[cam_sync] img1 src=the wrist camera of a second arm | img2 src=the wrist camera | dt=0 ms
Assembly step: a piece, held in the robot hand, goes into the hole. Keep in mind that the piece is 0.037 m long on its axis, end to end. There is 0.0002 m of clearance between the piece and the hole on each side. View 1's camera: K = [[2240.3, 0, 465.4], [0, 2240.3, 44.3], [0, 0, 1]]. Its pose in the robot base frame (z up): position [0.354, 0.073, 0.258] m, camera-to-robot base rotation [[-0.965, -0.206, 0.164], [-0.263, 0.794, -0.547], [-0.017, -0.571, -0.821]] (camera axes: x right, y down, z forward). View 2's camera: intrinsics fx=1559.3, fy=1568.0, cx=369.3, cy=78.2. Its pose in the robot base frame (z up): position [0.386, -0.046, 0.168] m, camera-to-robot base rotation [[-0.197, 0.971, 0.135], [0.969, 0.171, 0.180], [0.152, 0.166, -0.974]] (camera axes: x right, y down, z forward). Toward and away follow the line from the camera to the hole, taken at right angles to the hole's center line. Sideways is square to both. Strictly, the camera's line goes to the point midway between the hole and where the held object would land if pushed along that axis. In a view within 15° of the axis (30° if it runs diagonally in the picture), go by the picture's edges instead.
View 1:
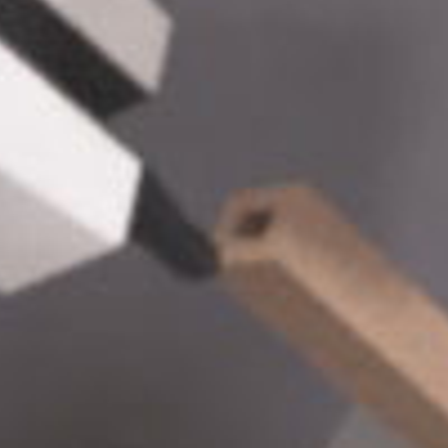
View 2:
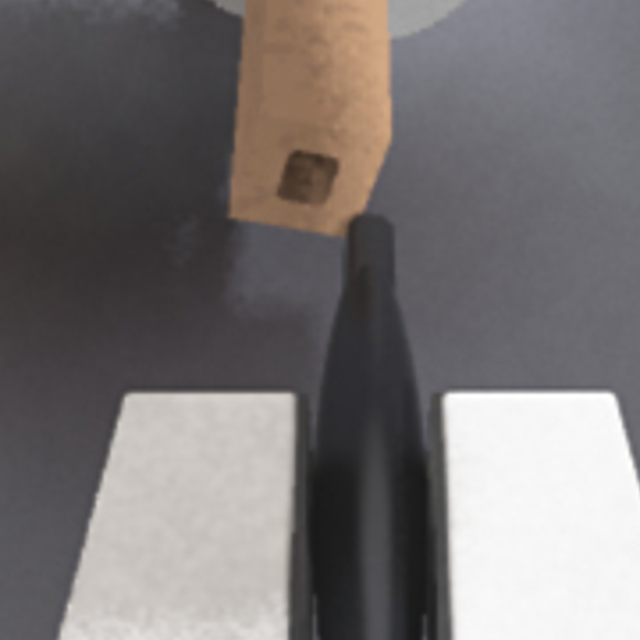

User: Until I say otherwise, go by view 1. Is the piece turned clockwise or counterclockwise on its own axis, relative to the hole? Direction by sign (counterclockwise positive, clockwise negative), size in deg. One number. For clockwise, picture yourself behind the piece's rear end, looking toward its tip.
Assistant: 6
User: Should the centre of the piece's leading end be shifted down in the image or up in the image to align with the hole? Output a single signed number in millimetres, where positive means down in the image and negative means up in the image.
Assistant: -6.3
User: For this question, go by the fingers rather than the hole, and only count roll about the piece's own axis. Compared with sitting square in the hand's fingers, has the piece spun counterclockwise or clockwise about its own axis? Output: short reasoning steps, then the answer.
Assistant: Across its tip, its midline runs from [204, 279] to [210, 260]
Square in the fingers, that would run from [206, 279] to [209, 261]
So it's rolled about 9° clockwise
=> clockwise
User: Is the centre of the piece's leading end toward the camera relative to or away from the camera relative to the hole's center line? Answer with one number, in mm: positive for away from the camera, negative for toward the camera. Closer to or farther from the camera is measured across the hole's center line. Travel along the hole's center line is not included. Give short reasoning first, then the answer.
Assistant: View 1: tip at [207, 270], hole at [252, 224]
View 2: tip at [366, 228], hole at [308, 178]
Let g be the gap along the axis, d the offset away from view 1's camera, and s the offset downward in view 1
s ≈ 6.3 mm
In view 1 it looks 0.3 mm out along the axis: 0.82 g + 0.58 d - 0.01 s = 0.3
In view 2 it looks 4.2 mm across the axis (right is positive): -0.71 d + 0.71 s = 4.2
Solving: g = 0.2 mm, d = 0.4 mm
=> 0.4
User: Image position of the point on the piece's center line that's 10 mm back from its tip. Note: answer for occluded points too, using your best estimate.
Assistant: [144, 214]
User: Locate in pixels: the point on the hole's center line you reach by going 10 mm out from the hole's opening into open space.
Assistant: [190, 168]
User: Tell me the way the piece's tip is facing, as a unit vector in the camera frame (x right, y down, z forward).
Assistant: [0.55, 0.60, 0.59]
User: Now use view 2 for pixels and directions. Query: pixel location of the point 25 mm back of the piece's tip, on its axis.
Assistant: [370, 552]
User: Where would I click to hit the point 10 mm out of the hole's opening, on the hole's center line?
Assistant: [304, 294]
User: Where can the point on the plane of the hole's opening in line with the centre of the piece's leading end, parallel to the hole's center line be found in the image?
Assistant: [366, 227]
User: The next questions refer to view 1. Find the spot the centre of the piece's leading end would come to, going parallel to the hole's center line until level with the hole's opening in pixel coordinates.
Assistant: [208, 271]
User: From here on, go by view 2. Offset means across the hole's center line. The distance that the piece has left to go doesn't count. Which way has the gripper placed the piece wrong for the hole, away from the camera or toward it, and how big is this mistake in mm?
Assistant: Away from the camera, 4.8 mm.
